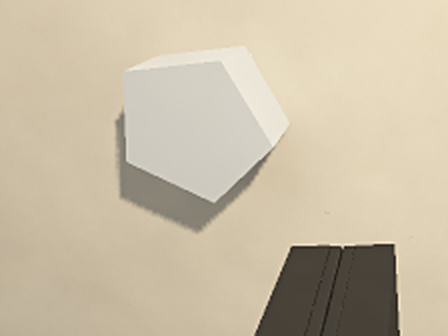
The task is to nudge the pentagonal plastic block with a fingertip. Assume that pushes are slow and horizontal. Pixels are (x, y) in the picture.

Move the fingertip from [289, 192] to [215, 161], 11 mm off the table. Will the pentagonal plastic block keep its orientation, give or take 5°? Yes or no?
No
